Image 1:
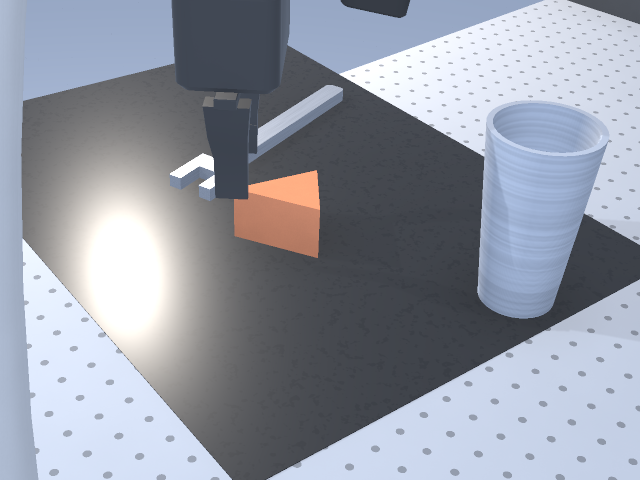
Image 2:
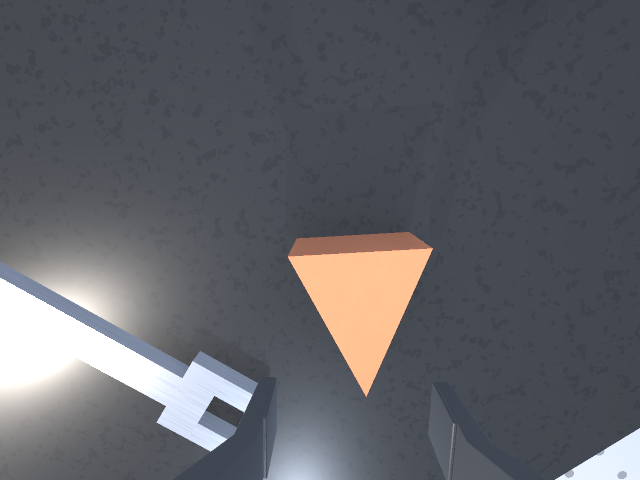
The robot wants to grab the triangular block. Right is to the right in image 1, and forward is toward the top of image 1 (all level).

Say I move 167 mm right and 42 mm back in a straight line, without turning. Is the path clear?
No.
